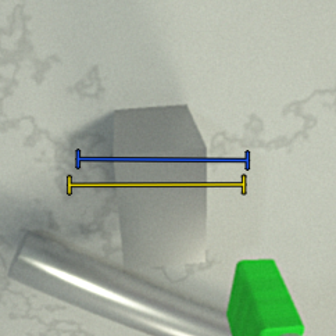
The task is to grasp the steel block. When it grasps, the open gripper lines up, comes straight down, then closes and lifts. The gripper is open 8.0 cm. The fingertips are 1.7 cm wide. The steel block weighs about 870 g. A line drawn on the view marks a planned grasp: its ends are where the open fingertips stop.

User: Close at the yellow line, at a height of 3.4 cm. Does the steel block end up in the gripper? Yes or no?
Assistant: Yes
